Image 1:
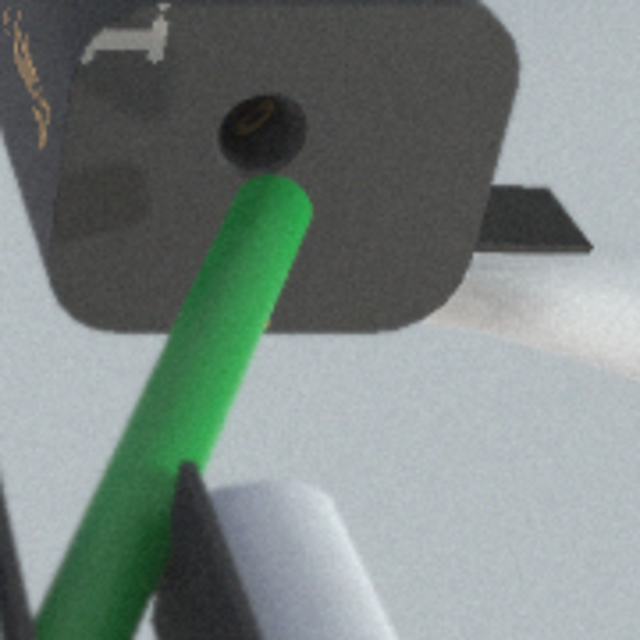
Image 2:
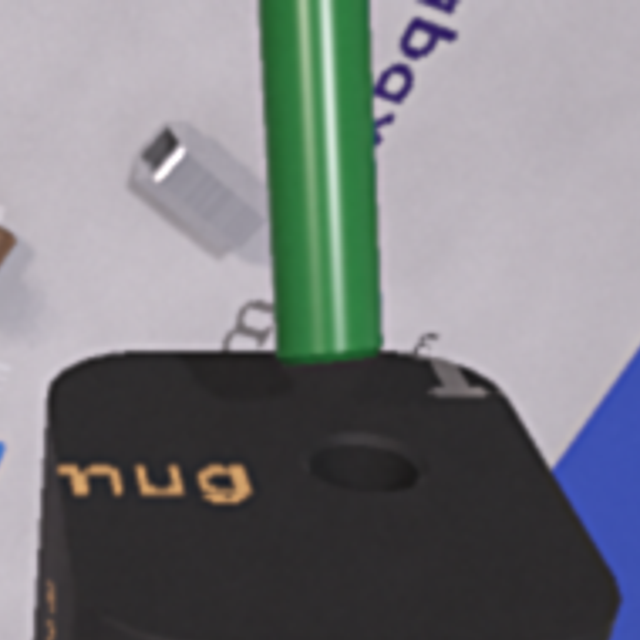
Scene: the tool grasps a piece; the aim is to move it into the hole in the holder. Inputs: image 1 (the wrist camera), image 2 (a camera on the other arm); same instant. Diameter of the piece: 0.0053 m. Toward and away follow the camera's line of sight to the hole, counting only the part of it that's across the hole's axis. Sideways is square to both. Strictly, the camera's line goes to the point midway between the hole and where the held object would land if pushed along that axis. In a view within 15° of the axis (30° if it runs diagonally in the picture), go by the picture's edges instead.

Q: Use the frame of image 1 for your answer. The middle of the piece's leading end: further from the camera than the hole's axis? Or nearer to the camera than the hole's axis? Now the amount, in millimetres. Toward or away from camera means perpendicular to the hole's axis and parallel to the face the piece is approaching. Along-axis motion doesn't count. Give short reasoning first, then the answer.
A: Image 1: tip at (273, 206), hole at (259, 135)
Image 2: tip at (329, 361), hole at (364, 461)
Let g be the gap along the axis, d the offset away from image 1's camera, and s the offset to the right in image 1
s ≈ -1.5 mm
In image 1 it looks 4.6 mm out along the axis: 0.48 g + 0.88 d + 0.01 s = 4.6
In image 2 it looks 4.7 mm out along the axis: 0.89 g - 0.35 d - 0.28 s = 4.7
Solving: g = 5.7 mm, d = 2.2 mm
Final answer: 2.2 mm further
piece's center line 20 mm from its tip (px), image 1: (202, 365)
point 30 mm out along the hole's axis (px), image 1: (387, 351)
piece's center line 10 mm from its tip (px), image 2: (320, 151)
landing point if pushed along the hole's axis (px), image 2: (313, 462)
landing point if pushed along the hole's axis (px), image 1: (253, 171)
